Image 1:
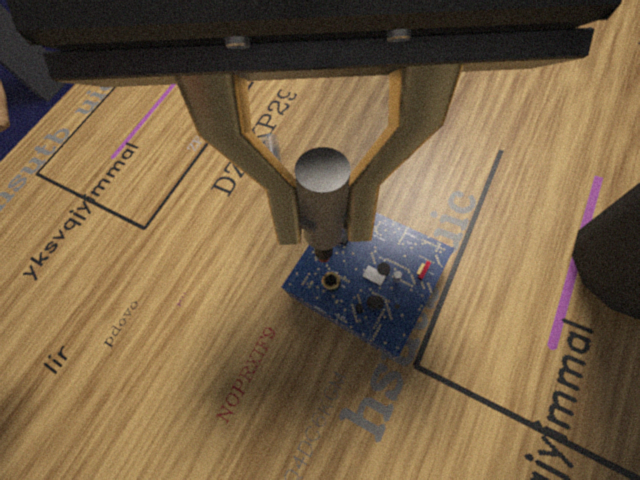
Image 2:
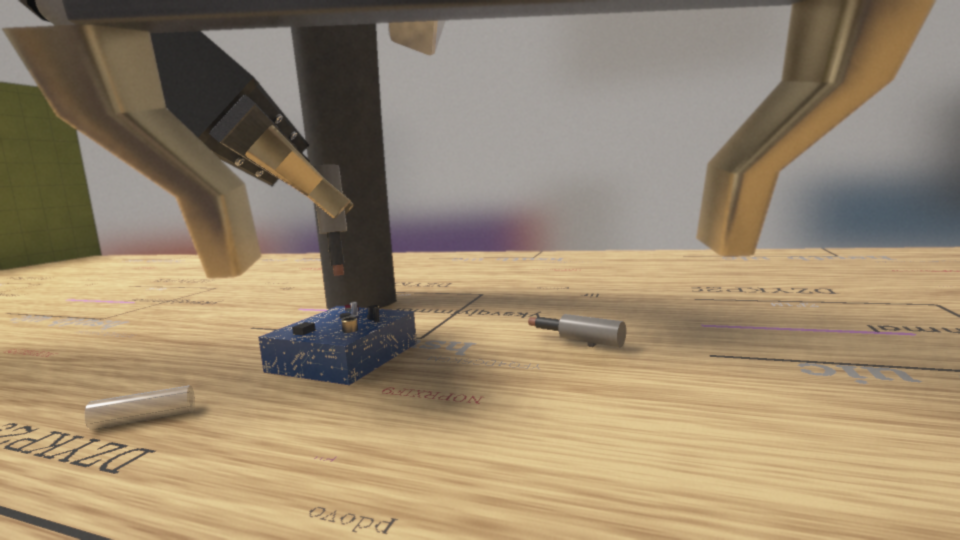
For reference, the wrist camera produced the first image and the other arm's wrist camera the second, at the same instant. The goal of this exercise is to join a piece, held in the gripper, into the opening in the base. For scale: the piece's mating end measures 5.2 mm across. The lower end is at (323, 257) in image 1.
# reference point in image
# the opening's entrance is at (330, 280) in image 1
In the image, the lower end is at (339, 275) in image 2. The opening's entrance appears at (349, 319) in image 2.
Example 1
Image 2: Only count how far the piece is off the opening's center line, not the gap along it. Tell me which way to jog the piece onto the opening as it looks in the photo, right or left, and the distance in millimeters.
Right, 2.5 millimeters
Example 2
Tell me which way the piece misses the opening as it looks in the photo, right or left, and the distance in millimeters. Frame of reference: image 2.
Left, 2.5 millimeters
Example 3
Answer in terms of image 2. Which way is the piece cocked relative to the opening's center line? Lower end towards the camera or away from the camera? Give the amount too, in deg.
7.7° towards
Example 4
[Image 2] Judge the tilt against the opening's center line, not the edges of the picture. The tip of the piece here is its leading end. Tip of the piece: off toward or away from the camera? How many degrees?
Toward, 7.7°
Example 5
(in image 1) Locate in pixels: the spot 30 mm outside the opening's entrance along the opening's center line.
(321, 257)
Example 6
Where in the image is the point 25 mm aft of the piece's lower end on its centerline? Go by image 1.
(323, 228)
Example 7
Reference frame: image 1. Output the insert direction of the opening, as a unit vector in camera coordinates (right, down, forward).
[0.15, 0.39, 0.91]
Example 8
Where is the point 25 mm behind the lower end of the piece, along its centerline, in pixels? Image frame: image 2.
(333, 227)
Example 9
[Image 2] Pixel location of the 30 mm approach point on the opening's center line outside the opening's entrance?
(342, 263)
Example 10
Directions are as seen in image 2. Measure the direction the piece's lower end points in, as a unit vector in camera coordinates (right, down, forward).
[0.11, 0.99, 0.05]
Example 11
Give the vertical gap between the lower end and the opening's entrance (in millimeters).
24.2
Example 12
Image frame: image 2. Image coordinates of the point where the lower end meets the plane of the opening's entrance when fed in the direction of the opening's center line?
(344, 319)
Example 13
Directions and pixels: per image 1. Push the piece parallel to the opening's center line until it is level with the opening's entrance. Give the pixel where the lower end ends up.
(330, 275)
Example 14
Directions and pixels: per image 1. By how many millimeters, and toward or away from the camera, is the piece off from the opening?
2.4 mm away from the camera.
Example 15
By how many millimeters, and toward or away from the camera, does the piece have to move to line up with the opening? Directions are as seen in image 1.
2.4 mm toward the camera.
